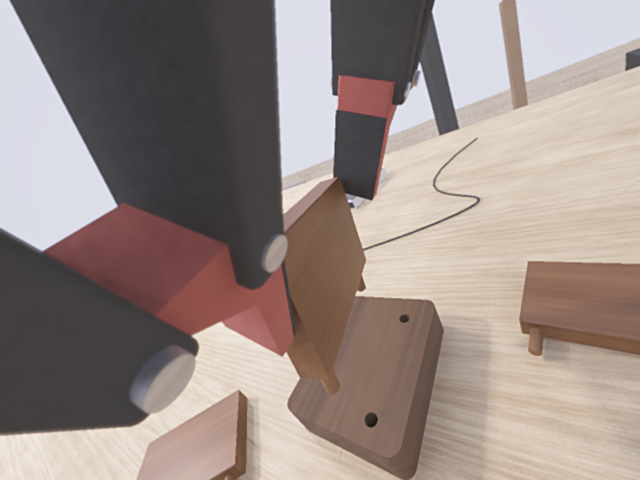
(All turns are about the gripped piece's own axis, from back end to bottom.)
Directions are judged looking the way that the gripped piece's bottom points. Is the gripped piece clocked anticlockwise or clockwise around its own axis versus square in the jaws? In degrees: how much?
Anticlockwise, 13 degrees
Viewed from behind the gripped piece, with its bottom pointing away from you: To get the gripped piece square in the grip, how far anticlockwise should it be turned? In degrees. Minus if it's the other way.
-13
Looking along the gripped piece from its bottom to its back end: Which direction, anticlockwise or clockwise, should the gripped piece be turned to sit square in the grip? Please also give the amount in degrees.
Anticlockwise, 13 degrees
